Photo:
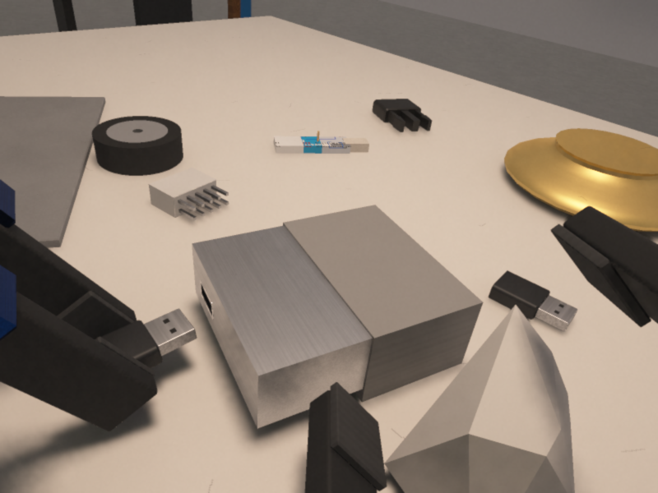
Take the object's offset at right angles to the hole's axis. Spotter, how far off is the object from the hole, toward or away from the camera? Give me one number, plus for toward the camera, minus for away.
+6 mm
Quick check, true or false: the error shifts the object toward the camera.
True
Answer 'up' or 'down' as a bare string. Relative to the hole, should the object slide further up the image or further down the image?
up
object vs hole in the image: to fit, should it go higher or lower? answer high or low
high
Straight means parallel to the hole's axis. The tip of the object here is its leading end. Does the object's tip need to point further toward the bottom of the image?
Yes
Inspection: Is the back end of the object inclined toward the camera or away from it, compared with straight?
The back end is inclined 4° toward the camera.
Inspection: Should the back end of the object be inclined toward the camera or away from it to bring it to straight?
The back end should be inclined 4° away from the camera.
